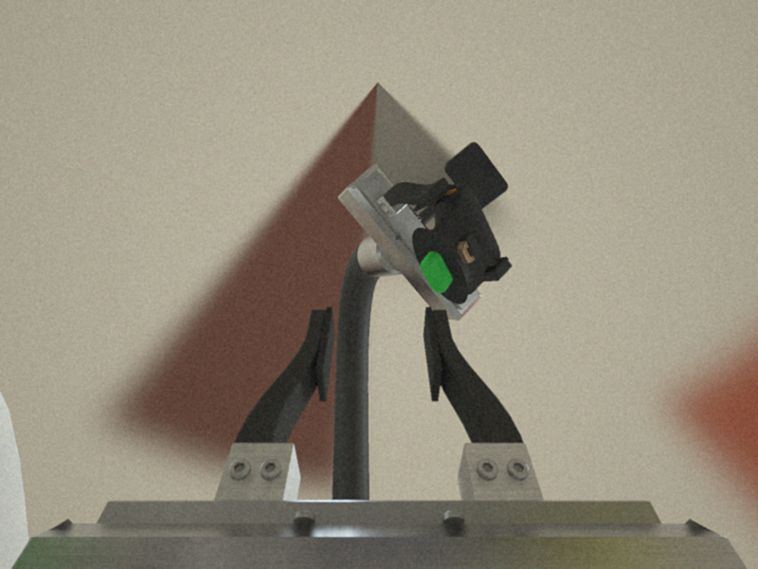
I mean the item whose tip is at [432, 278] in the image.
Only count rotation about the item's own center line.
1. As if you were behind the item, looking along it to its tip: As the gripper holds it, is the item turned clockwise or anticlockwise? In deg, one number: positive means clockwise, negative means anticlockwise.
-14
